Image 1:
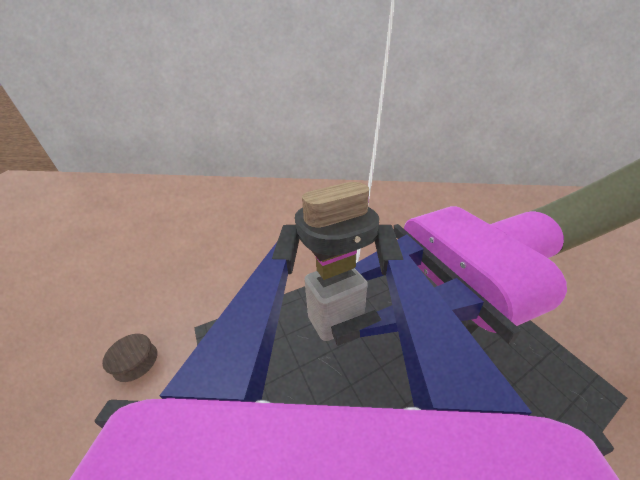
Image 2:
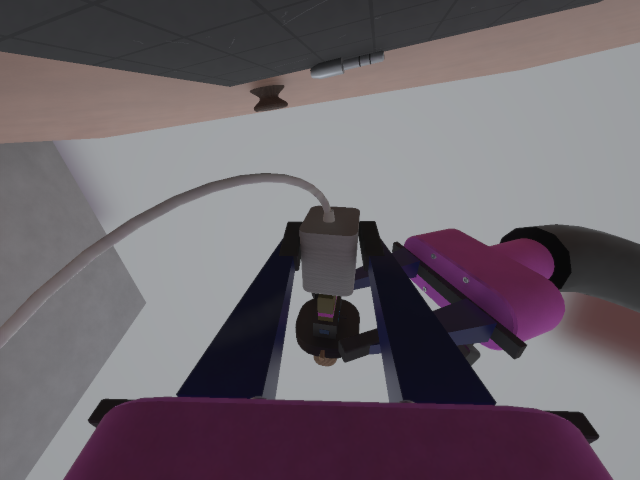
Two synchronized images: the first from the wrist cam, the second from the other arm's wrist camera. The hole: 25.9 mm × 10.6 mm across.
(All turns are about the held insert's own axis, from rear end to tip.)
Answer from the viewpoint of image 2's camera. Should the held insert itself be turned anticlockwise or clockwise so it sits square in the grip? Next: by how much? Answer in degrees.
Anticlockwise, 30 degrees

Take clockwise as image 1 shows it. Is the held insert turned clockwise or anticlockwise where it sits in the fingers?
Anticlockwise

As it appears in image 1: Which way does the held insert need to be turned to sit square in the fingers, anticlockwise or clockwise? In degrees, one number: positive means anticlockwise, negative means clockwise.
-30

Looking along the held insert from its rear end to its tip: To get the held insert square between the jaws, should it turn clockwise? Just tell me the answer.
Yes

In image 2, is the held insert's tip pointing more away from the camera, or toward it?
Toward
